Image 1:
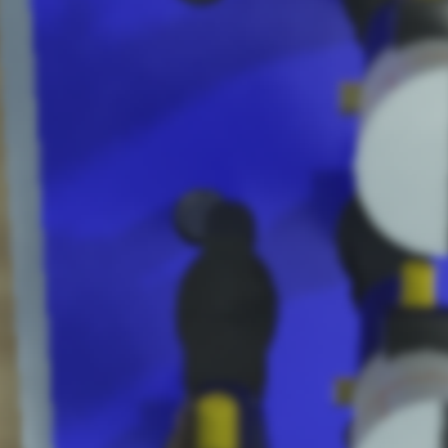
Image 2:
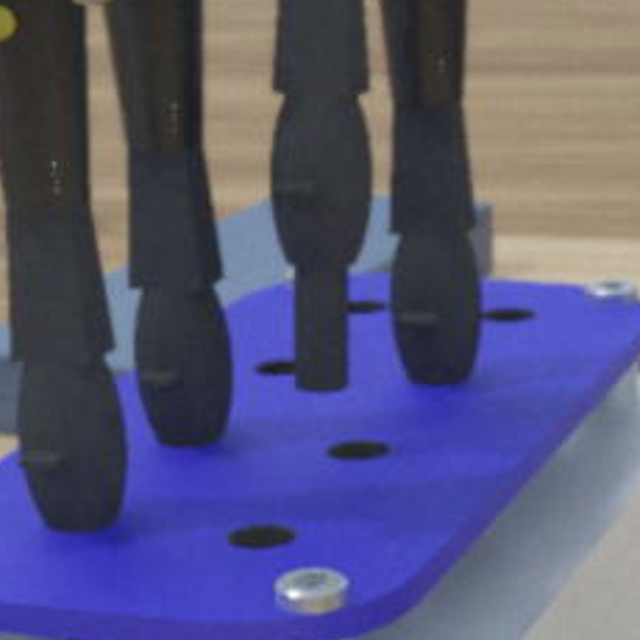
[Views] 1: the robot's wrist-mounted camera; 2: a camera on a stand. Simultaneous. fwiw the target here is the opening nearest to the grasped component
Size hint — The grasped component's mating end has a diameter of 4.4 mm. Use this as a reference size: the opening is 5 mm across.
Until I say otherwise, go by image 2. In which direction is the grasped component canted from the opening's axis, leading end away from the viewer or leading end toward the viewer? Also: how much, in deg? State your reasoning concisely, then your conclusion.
Leading end at [321, 387]
20 mm back along its center line: [321, 136]
If it were straight, that would be at [306, 140]
The difference has a component of 4.2 px away from the viewer
At about 2.65 px/mm, that's 4.2 / 2.65 = 1.6 mm
Its back end leans asin(1.6 / 20) = 5° that way, so its leading end points toward the viewer
Answer: 5° toward
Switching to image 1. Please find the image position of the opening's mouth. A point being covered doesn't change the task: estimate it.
[203, 218]
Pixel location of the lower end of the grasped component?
[230, 222]
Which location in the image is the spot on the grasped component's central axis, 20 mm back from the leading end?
[225, 328]
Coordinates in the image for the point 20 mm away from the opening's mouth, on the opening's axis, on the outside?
[202, 297]
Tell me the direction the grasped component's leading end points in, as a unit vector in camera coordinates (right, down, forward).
[0.02, -0.57, 0.82]
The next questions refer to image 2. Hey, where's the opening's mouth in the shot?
[358, 450]
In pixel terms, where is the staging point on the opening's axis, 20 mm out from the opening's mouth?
[344, 208]
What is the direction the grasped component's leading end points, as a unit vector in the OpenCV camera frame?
[-0.02, 0.94, 0.34]
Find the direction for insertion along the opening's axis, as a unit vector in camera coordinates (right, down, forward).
[0.04, 0.91, 0.42]
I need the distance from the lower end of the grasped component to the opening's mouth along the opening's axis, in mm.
5.6
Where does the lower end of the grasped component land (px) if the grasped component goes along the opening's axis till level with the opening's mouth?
[325, 453]
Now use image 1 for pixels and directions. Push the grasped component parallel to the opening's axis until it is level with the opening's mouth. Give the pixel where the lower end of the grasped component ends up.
[229, 202]
